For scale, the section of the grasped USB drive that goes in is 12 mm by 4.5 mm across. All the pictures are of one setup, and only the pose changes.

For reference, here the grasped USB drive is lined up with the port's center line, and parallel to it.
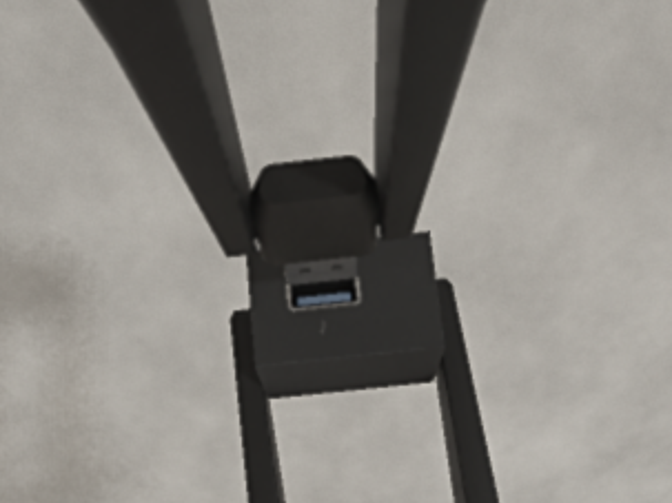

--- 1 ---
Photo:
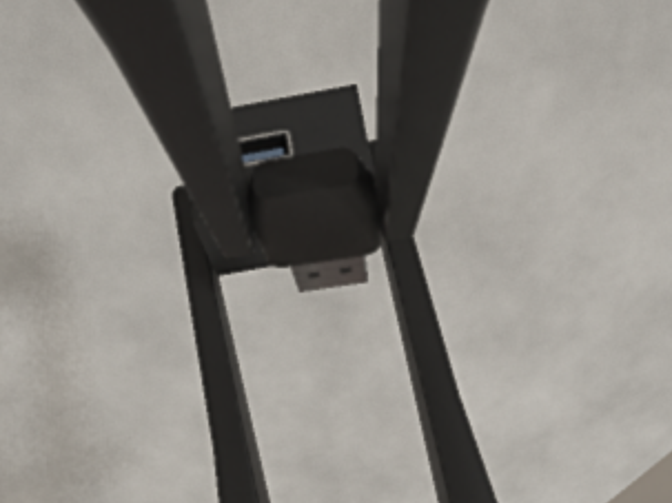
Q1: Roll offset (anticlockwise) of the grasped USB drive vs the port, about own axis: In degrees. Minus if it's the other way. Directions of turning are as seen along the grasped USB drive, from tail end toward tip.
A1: -4
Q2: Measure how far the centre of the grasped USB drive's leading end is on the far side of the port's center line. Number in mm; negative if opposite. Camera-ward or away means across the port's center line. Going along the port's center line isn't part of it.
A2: -31
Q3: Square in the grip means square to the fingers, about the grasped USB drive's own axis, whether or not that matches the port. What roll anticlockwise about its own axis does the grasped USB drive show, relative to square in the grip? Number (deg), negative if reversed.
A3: 0
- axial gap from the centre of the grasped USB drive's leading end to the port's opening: 7 mm

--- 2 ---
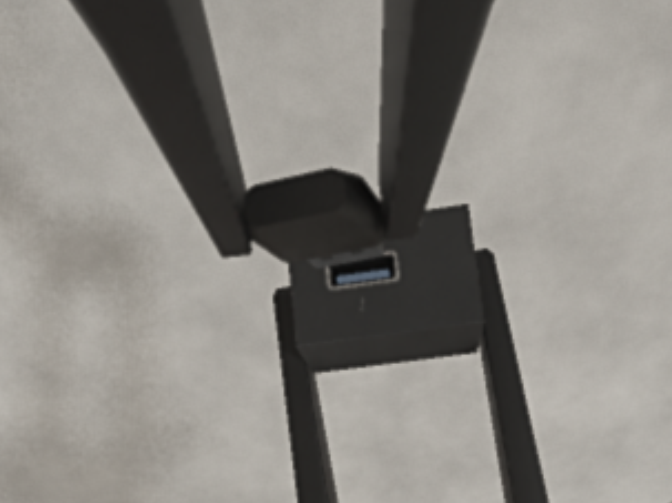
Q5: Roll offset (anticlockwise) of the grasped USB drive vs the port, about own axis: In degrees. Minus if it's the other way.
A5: 0
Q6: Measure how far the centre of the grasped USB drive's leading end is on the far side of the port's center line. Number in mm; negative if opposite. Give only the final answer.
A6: 0
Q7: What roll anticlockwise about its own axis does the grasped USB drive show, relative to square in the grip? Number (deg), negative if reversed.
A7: 1
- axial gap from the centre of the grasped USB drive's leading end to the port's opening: 12 mm

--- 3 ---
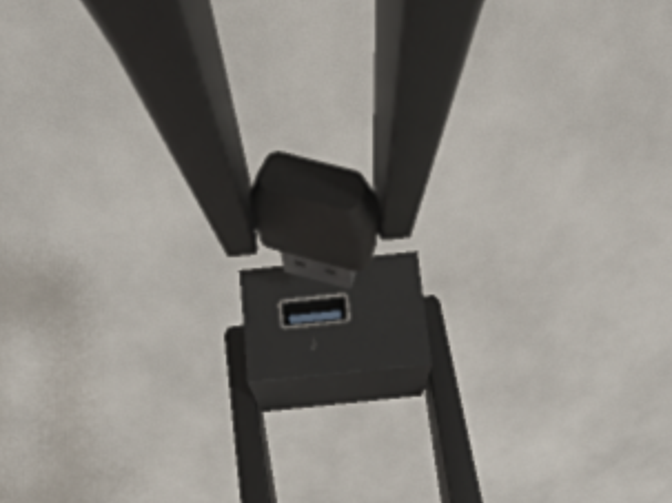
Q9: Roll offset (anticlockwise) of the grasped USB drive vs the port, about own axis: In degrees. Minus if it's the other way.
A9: -22
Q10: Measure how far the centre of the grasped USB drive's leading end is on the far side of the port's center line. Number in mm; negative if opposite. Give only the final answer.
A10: 2
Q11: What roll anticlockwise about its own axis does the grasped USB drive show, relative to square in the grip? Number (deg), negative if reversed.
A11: -22
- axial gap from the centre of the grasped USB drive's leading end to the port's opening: 16 mm

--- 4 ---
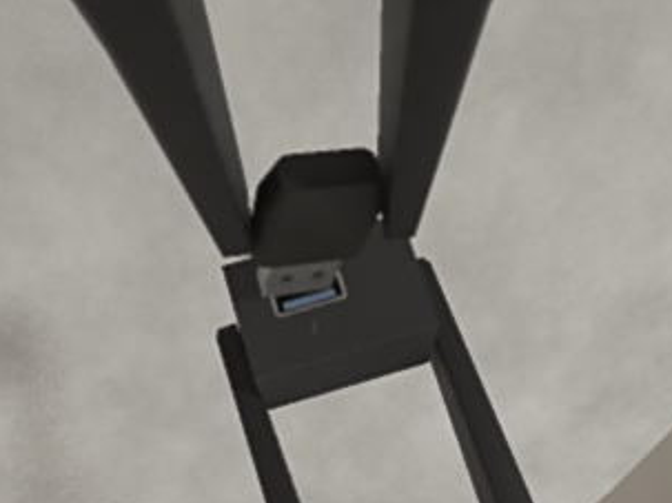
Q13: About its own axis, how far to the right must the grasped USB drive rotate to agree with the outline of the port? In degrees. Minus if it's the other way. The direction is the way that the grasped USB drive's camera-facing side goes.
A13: 3
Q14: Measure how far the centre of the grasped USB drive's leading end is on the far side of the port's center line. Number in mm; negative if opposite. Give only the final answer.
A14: -1
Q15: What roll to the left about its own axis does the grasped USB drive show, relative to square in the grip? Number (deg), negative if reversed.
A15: -9
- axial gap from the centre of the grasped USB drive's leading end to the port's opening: 9 mm
